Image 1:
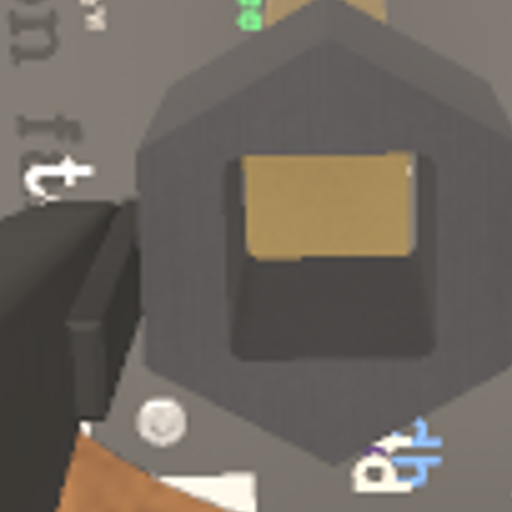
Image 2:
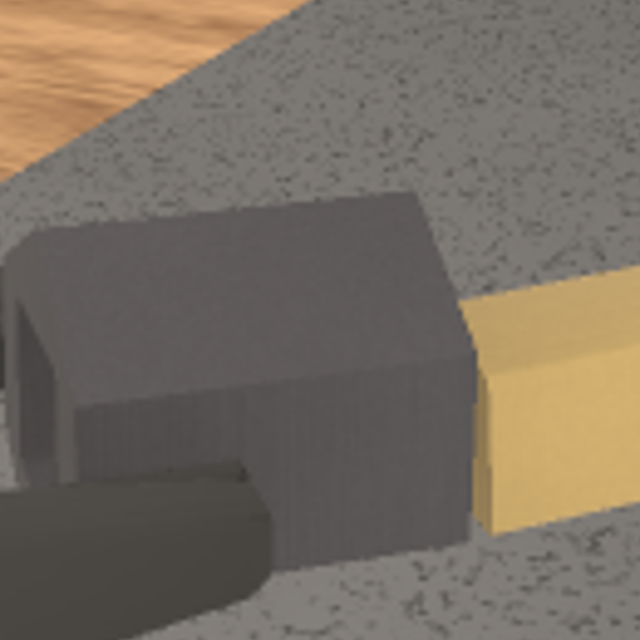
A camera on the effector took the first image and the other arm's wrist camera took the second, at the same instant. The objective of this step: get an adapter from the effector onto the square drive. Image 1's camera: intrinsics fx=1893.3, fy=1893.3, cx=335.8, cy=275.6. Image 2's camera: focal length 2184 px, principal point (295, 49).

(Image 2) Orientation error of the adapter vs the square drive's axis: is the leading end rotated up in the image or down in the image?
down

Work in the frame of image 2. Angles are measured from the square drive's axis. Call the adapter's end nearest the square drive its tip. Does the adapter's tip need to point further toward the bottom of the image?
No

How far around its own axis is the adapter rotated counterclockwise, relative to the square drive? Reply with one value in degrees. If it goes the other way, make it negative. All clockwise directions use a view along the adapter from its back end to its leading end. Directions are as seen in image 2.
0

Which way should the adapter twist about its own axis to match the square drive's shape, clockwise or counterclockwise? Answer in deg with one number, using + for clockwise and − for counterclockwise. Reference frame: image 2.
0

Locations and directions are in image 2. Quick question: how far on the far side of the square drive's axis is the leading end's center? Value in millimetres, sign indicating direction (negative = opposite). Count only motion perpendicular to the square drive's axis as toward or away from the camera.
-2.5
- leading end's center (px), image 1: (330, 172)
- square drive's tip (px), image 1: (327, 218)
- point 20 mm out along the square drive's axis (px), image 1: (328, 305)
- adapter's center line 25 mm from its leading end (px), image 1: (331, 252)
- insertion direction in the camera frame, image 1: [-0.01, -0.33, 0.95]
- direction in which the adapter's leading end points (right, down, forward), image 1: [-0.01, -0.25, 0.97]
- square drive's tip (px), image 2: (456, 419)
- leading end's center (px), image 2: (411, 371)
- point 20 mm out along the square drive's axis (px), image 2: (187, 476)
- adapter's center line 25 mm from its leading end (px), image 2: (61, 417)
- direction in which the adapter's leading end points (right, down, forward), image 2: [0.95, -0.08, 0.30]
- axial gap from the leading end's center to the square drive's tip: 3.4 mm
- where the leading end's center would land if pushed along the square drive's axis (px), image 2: (455, 362)
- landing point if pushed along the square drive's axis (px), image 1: (330, 161)

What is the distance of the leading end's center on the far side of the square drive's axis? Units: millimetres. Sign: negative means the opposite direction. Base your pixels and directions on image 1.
-4.7

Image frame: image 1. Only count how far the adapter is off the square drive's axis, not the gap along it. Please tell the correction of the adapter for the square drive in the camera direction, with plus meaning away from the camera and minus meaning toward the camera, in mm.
+4.7 mm
